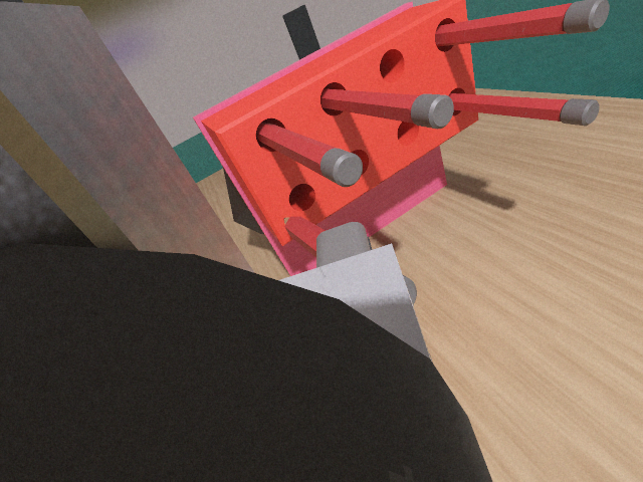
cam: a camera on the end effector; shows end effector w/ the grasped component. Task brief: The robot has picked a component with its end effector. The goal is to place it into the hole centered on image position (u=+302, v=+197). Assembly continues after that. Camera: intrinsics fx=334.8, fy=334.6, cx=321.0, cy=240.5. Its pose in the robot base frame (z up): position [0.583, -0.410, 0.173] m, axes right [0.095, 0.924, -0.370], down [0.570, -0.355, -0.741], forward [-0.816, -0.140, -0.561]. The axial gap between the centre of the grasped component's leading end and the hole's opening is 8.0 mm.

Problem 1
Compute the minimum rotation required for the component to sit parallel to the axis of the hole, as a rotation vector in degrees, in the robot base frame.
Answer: [-4, 11, 0]
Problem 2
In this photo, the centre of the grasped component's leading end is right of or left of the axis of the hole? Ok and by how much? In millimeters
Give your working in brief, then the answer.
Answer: Leading end at (284, 218), hole at (302, 197)
Gap along the axis ≈ 8.0 mm
Pushed straight in, it lands at (279, 213)
Its miss has a component of 23.6 px left
Scale that way ≈ 1.7 px/mm
Offset = 23.6 / 1.7 = 13.9 mm
So: Left, 13.9 mm
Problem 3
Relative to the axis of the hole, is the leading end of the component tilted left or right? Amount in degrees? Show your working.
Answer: Leading end at (284, 218)
50 mm back along its center line: (315, 240)
If it were straight, that would be at (325, 260)
The difference has a component of 8.8 px left
At about 2.27 px/mm, that's 8.8 / 2.27 = 3.9 mm
Its back end leans asin(3.9 / 50) = 4° that way, so its leading end points right
So: Right, 4°
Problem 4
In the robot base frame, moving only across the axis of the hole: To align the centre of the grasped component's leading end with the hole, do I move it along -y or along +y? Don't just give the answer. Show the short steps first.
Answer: Move right ≈ 13.9 mm, along [-0.34, 0.85, -0.41]
Move down in the image ≈ -7.3 mm, along [0.15, -0.38, -0.91]
y: 13.9 × 0.85 + -7.3 × -0.38 = 14.6 mm
So: +y
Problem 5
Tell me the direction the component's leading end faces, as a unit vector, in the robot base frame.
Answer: [-0.91, -0.37, -0.20]
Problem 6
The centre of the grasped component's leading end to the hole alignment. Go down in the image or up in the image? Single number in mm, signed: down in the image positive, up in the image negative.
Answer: -7.3
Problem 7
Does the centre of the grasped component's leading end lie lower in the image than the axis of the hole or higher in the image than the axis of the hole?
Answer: Lower
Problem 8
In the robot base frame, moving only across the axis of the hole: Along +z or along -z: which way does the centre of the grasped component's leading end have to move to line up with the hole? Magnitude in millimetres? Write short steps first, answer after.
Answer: Move right ≈ 13.9 mm, along [-0.34, 0.85, -0.41]
Move down in the image ≈ -7.3 mm, along [0.15, -0.38, -0.91]
z: 13.9 × -0.41 + -7.3 × -0.91 = 0.9 mm
So: +z, 0.9 mm
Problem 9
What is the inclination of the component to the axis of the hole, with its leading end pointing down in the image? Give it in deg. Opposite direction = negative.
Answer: 11
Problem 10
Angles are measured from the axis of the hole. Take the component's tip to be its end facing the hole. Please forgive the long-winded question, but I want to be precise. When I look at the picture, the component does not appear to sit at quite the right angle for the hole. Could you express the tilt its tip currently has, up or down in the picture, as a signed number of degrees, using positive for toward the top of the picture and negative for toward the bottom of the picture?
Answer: -11°
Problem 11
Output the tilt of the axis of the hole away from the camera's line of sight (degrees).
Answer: 29°
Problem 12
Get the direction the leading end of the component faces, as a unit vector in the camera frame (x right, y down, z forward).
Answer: [-0.35, -0.24, 0.91]
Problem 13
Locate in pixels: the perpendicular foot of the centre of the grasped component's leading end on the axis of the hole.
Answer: (308, 201)
